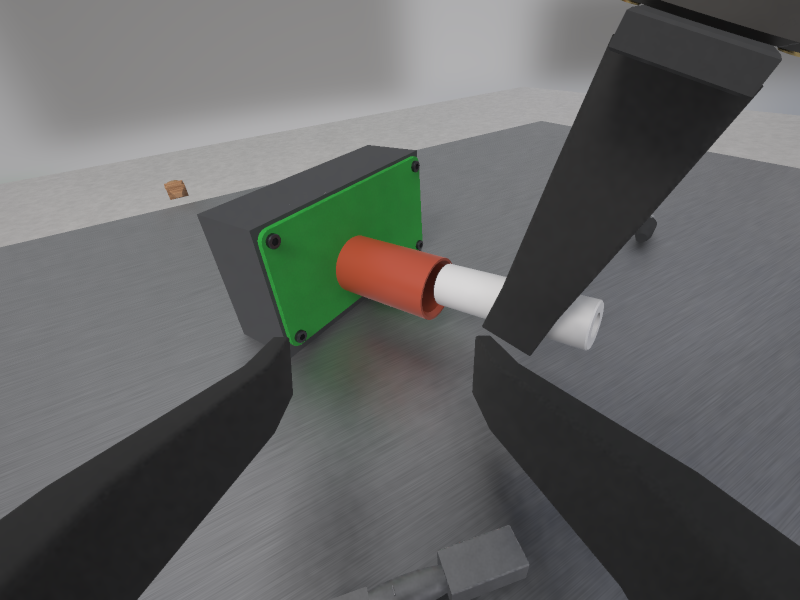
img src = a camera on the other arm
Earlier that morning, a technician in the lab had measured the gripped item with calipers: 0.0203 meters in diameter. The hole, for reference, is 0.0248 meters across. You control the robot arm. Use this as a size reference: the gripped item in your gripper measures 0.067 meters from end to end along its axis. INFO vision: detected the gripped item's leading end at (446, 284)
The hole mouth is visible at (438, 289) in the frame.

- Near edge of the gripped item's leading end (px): (435, 281)
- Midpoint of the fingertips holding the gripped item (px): (519, 319)
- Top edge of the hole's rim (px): (445, 264)
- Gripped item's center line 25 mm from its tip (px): (493, 297)
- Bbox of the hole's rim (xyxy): [424, 264, 450, 313]
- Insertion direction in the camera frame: [-0.82, -0.28, 0.50]
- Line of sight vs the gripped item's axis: 61°
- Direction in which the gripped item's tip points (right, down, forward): [-0.78, -0.26, 0.57]
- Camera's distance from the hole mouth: 19.1 cm
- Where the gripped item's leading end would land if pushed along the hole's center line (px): (439, 282)
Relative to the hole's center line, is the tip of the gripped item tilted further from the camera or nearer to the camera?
Further
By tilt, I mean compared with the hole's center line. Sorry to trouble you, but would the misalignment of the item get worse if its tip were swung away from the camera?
Yes
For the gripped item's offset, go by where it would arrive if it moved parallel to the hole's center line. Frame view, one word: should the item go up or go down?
down
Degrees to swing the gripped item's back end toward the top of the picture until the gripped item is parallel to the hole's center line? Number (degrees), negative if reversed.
-1
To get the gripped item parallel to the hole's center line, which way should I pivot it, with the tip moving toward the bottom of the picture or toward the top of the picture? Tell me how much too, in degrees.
1° up
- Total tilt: 5°
